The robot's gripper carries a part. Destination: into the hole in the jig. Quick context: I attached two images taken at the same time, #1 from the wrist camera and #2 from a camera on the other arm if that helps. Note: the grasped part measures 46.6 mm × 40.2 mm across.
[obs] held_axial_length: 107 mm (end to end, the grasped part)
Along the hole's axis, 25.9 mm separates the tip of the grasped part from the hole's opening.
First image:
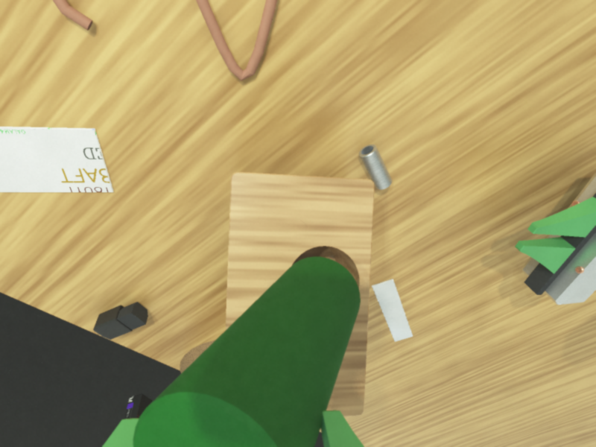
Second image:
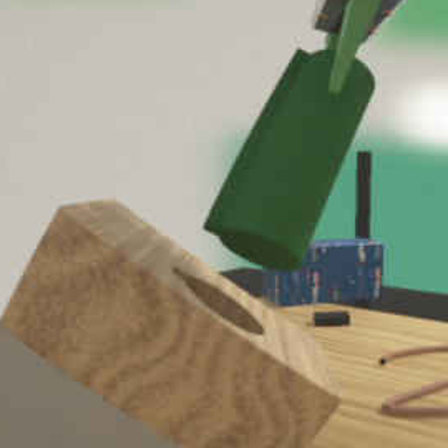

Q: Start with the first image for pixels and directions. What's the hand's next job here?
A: Swing the part's tail end 25.2° to the right and 9.1° toward the top of the picture, pivoting on its tip. Shift the part 7.7 mm to the right and 0.7 mm toward the top of the picture. Then slide it straight in.
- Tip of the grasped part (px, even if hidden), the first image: (319, 295)
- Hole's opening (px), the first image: (323, 283)
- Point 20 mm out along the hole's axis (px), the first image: (332, 290)
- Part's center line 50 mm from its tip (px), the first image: (287, 346)
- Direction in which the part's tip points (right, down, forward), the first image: [0.29, -0.19, 0.94]
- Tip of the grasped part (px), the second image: (257, 251)
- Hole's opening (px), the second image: (225, 305)
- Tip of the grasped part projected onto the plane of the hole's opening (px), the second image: (223, 299)
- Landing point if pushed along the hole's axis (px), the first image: (310, 284)

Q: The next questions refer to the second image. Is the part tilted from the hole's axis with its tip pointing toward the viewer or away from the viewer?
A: Toward

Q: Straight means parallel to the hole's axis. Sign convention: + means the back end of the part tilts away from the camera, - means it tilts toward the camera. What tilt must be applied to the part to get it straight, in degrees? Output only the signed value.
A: -24.2

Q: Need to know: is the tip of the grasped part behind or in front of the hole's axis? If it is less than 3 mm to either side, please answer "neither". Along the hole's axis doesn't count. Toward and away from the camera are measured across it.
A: Behind

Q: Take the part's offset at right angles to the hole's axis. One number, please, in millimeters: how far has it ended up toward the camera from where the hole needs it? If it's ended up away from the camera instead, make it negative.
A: -7.5 mm
